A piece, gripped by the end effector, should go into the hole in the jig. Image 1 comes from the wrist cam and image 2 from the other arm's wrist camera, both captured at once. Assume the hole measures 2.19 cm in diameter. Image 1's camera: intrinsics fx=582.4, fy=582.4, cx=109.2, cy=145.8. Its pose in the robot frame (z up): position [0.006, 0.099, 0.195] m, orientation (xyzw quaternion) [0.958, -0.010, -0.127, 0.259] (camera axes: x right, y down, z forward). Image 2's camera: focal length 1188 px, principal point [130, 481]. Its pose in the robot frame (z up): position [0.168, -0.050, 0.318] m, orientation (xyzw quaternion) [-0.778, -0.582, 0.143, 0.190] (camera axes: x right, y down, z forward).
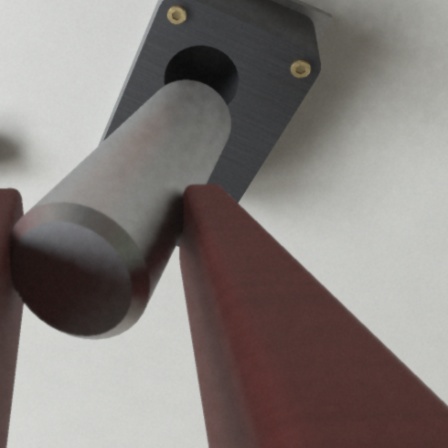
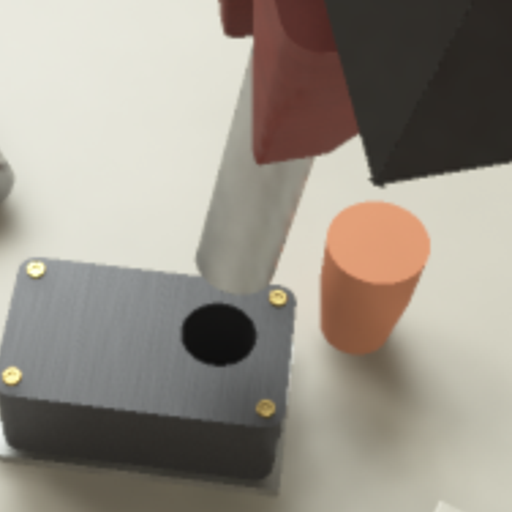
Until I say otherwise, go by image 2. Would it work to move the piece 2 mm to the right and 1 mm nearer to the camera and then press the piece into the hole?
Not yet. That move goes the wrong way. Swing the piece's rear end 8 deg to the left and 9 deg nearer to the camera, pivoting on its tip. Shift the piece 2 mm to the left and 1 mm nearer to the camera. Then push it straight in.
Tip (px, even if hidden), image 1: [189, 120]
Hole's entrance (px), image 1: [200, 80]
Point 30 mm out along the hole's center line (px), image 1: [188, 128]
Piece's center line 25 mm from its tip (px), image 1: [164, 153]
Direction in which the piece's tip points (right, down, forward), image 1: [0.33, -0.32, 0.89]
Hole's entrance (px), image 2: [218, 334]
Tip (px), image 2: [233, 269]
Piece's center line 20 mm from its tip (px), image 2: [250, 212]
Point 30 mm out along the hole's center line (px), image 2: [225, 269]
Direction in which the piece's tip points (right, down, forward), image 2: [-0.15, 0.57, 0.81]
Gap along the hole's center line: 29 mm
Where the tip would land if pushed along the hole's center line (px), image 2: [225, 333]
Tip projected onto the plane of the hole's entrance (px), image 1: [201, 74]
